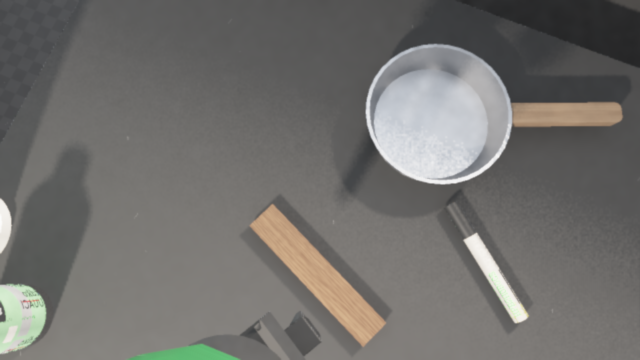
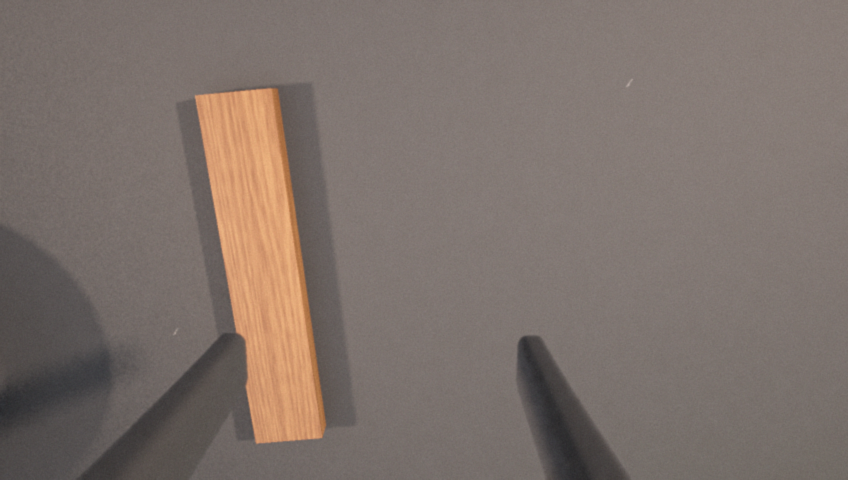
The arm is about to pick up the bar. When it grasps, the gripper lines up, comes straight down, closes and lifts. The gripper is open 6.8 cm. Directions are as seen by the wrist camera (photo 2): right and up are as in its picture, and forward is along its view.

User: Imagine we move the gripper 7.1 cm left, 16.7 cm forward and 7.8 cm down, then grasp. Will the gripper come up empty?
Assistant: Yes.

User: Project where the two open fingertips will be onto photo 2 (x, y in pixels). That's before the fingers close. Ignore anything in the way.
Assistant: (204, 445) and (333, 446)
